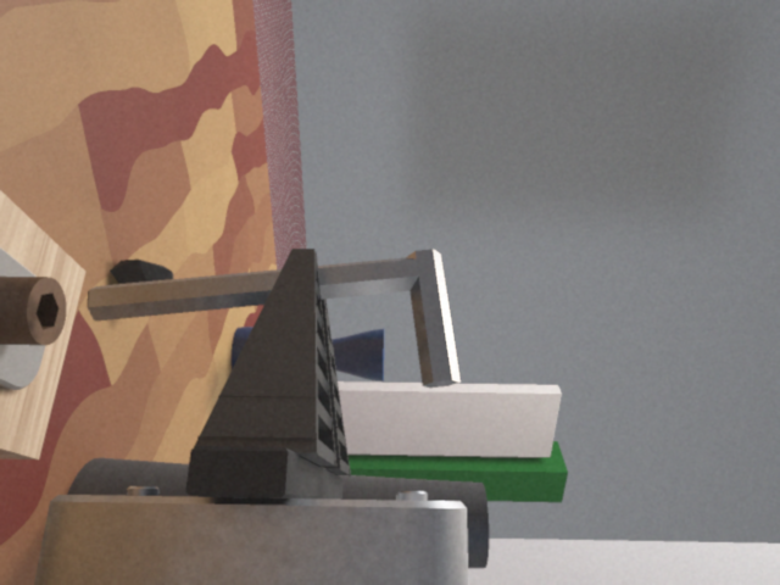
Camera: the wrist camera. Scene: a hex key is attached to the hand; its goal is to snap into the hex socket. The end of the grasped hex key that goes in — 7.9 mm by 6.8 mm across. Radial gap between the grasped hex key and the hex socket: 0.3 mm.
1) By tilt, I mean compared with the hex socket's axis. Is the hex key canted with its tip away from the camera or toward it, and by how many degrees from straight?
Tip toward the camera, 4°

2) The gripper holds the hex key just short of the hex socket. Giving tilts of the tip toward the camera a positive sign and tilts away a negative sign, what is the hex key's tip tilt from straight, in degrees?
+4°

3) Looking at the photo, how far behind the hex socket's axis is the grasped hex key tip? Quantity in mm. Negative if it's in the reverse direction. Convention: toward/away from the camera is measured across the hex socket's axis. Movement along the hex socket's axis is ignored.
-0.8

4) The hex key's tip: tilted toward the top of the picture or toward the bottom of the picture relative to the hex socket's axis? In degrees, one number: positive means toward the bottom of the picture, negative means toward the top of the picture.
+7

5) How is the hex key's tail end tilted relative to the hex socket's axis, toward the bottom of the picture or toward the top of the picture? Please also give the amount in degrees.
up, 7°

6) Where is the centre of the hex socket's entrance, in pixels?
(47, 311)

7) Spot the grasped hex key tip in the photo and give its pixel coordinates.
(93, 303)

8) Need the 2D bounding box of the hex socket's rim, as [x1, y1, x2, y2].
[36, 292, 58, 329]

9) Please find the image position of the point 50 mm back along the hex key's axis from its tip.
(329, 281)

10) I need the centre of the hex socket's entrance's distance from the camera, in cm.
14.7 cm

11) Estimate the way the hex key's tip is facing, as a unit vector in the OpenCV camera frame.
[-0.99, 0.10, -0.07]

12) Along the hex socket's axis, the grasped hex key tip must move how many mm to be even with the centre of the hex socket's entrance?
10.1 mm

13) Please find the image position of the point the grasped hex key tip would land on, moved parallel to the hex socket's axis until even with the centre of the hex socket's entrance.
(45, 303)

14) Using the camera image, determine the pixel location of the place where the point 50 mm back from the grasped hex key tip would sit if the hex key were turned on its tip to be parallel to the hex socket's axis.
(328, 307)

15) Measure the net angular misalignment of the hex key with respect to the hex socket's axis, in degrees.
8°
